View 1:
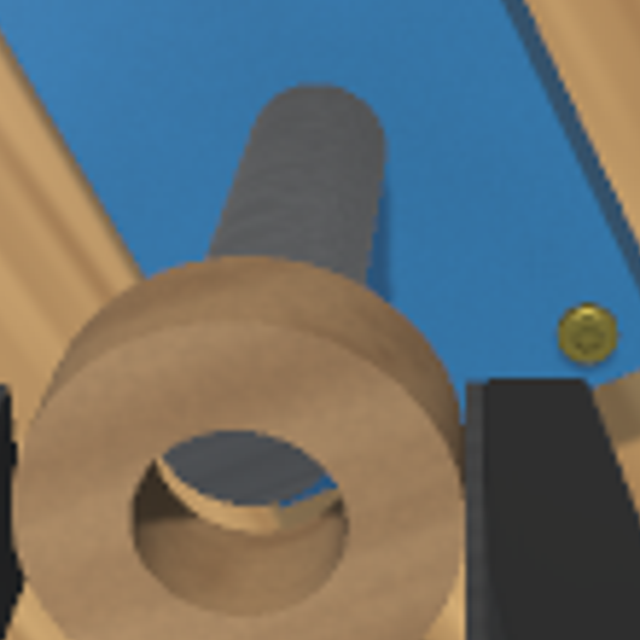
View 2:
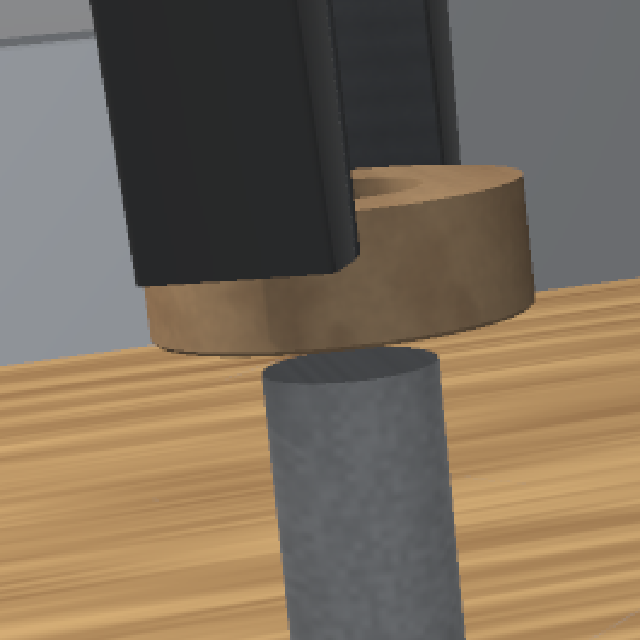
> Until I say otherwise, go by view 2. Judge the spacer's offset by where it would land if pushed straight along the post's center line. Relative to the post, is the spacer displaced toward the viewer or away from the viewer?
Away from the viewer

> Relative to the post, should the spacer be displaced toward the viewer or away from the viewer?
Toward the viewer

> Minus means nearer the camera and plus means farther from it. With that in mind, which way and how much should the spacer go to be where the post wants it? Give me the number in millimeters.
-1.0 mm

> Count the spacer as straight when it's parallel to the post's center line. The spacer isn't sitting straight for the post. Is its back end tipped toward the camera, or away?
Away
